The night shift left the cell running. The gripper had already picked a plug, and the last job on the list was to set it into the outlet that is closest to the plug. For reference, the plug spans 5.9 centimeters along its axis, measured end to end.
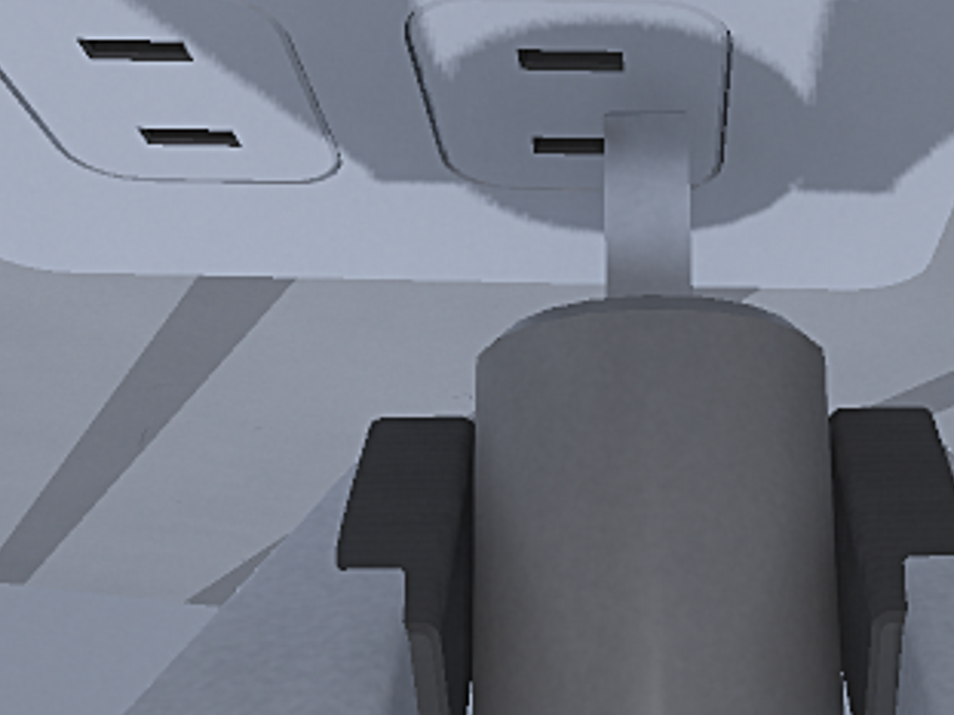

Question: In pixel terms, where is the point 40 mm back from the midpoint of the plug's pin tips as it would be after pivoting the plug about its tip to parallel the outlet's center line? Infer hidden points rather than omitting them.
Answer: (632, 653)

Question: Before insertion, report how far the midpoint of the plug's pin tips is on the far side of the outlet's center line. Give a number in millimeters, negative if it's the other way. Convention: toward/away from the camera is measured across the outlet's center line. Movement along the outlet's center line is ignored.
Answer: 6

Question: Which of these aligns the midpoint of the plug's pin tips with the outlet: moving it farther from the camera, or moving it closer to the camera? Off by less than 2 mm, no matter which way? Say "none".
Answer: Closer

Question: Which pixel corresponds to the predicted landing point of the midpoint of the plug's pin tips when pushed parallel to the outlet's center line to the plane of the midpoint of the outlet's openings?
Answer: (646, 147)

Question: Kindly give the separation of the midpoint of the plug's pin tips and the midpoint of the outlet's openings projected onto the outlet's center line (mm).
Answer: 0 mm

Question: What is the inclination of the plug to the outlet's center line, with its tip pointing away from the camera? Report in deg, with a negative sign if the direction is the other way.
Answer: -1.3

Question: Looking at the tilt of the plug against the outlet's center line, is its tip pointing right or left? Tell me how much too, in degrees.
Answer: Left, 2.6°

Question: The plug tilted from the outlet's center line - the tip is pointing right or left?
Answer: Left

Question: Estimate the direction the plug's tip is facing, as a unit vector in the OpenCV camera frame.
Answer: [-0.03, -0.96, 0.26]

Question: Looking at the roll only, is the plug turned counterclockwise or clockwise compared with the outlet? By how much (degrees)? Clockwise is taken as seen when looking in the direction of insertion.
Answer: 0.0°

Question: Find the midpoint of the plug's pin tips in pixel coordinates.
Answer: (646, 152)

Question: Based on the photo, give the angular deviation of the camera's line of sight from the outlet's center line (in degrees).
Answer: 60.5°
